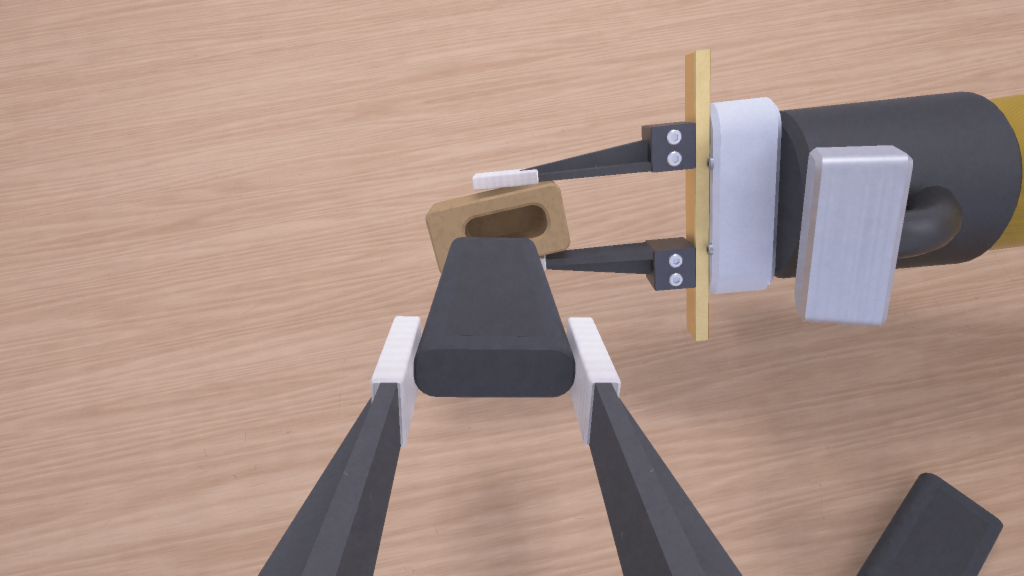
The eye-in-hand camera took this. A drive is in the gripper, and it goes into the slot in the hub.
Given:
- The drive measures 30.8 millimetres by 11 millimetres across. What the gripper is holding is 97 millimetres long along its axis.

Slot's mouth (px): (506, 228)
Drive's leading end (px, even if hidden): (493, 252)
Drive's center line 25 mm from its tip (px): (493, 270)
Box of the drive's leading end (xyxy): [451, 238, 534, 265]
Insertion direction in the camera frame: [-0.04, -0.30, 0.95]
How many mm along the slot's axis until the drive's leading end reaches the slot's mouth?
Can't tell exactly when looking along the axis: probably 3 to 26 mm. A look from the side would help.
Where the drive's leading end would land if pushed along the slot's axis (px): (492, 239)
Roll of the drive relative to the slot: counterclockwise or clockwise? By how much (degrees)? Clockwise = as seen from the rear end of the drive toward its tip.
Clockwise, 13.9 degrees
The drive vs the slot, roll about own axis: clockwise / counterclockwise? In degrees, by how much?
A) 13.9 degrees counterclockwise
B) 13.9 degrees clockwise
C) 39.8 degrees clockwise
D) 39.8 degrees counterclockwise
B
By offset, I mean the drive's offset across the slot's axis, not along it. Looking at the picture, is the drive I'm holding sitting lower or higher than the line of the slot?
lower
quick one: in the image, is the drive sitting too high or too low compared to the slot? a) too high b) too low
b
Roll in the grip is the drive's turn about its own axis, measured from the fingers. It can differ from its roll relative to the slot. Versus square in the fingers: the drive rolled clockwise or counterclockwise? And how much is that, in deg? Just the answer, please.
0.0 degrees
